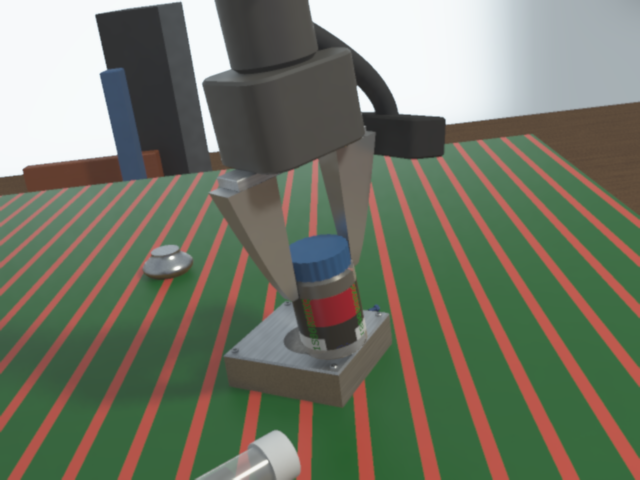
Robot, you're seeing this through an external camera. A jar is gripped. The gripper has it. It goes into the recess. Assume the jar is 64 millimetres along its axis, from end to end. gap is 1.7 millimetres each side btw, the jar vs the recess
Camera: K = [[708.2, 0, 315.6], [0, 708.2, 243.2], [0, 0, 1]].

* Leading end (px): [335, 342]
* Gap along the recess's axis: 6.4 mm
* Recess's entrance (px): [317, 337]
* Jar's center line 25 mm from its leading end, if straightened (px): [330, 306]

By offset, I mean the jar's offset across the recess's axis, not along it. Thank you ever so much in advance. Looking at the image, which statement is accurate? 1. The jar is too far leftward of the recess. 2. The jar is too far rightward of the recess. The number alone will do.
2

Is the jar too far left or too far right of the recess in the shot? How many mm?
Right, 11.0 mm

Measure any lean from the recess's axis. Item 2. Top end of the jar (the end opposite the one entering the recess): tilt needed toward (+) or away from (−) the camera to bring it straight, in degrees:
-2°

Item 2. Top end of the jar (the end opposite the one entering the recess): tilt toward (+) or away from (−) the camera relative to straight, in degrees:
2°
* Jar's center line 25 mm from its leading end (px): [327, 307]
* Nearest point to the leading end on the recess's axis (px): [315, 328]

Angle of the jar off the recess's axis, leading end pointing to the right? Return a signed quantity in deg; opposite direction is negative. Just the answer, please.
4
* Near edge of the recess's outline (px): [318, 353]
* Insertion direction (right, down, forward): [0.12, 0.93, 0.35]
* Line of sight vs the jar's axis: 59°
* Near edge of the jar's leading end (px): [338, 358]
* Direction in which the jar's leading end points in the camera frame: [0.19, 0.90, 0.39]

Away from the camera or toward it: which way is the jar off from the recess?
toward
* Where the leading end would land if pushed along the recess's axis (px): [336, 352]
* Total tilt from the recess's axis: 5°
